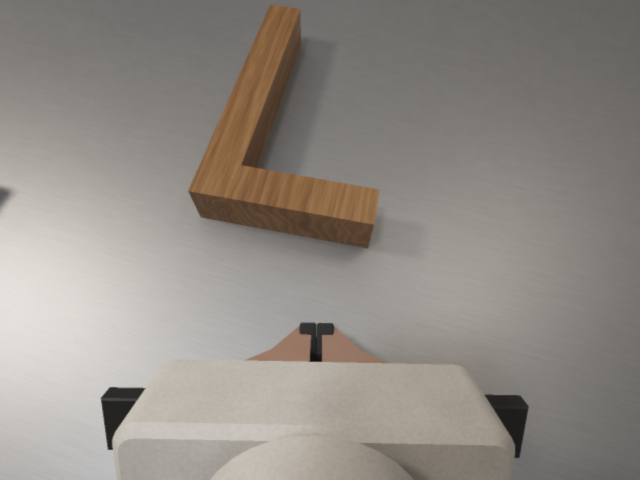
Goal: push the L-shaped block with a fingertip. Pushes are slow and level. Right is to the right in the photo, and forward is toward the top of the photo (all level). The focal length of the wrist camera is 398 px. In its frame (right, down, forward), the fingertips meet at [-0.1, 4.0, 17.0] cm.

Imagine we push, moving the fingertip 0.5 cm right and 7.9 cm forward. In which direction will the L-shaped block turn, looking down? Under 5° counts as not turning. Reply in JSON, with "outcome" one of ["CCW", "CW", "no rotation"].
{"outcome": "CCW"}
